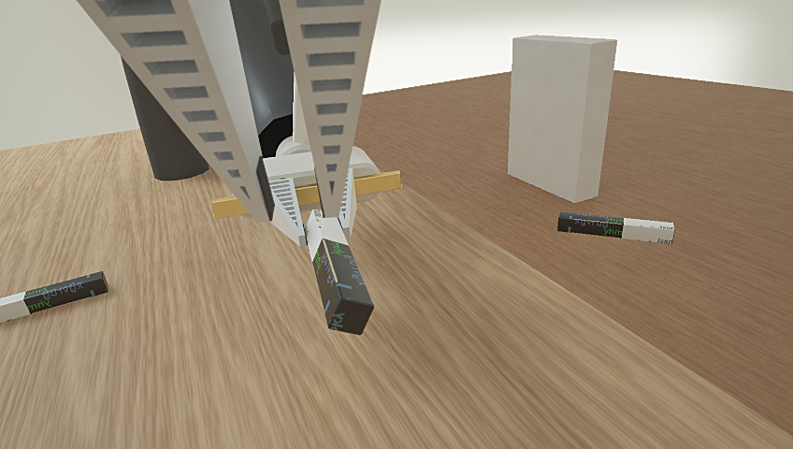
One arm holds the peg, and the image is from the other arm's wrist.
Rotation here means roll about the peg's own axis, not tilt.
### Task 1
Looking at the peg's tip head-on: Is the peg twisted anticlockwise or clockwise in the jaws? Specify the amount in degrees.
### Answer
clockwise, 28°

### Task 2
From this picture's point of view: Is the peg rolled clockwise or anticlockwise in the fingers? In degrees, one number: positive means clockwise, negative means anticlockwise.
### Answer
28

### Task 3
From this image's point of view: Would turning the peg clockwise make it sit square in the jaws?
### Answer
no

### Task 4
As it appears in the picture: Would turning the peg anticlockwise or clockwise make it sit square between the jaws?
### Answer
anticlockwise
